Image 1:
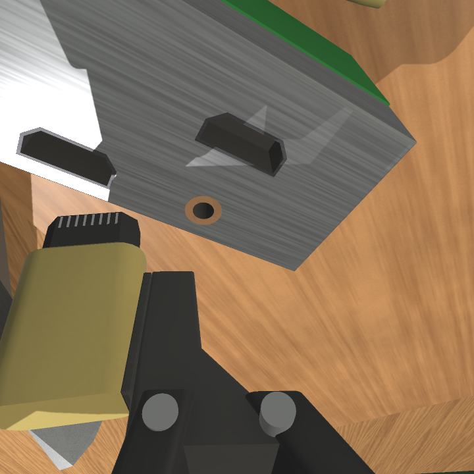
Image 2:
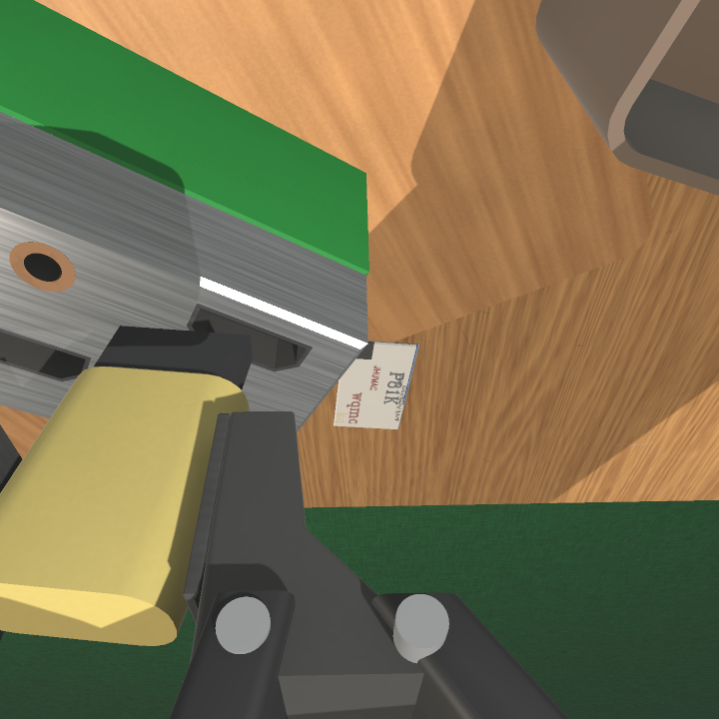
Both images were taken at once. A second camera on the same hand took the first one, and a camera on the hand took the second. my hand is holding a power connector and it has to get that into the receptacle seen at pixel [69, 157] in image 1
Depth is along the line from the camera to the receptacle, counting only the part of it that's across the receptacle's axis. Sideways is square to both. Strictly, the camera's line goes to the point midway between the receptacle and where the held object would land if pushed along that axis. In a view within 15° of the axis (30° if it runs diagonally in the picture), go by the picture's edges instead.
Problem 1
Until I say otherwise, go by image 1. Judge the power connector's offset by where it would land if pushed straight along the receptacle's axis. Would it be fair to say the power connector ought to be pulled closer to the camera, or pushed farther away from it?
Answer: pulled
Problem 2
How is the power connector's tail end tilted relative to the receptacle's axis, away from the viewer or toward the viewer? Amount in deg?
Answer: Away, 1°
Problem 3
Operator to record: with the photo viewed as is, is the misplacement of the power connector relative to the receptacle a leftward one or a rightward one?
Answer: Rightward
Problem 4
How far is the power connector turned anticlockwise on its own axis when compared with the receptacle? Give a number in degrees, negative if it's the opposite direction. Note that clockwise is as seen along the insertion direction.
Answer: 28
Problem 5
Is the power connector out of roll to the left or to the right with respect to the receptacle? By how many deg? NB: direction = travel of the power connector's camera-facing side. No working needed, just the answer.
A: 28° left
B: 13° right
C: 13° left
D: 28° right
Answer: A
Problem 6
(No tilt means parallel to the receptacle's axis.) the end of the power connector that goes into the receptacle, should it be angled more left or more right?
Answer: right
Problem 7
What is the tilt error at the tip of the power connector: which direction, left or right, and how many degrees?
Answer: Left, 7°
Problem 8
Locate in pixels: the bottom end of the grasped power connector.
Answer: (94, 224)
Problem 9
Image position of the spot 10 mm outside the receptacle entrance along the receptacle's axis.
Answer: (56, 180)
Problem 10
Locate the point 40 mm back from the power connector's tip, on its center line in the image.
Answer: (67, 392)
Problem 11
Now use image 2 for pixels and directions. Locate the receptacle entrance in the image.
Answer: (247, 342)
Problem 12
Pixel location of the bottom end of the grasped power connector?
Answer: (189, 348)
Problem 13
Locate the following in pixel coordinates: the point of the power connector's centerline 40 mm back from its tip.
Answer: (76, 585)
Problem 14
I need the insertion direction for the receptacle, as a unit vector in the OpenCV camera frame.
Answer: [-0.01, -0.72, 0.69]
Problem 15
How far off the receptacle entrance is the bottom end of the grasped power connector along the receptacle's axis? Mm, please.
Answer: 12.6 mm
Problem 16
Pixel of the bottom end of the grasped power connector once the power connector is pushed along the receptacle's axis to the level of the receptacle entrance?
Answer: (203, 297)
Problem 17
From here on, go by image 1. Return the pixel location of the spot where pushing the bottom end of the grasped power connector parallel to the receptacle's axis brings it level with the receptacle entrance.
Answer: (105, 193)
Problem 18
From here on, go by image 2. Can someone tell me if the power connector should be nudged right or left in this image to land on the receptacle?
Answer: It should be nudged right.
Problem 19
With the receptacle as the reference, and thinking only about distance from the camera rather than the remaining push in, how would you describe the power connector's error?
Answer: Closer to the camera than the target
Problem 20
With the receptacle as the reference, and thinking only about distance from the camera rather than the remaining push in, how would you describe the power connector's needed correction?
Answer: Further from the camera
